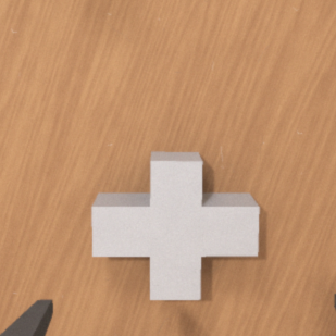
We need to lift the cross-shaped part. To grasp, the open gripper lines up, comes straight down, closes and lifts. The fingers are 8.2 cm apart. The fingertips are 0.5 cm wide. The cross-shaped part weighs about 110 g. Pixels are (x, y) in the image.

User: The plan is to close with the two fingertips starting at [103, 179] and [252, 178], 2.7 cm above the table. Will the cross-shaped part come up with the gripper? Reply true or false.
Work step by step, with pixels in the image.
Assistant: Way in: clear.
The fingers overlap it by 0.4 cm from their tips.
Width at the pads: 2.7 cm
Once gripped, the pads press on it head-on.
Weight: about 110 g
Center of mass: [175, 223], 2.9 cm horizontally from the middle of where it's gripped
The pads can hold that.
Answer: true
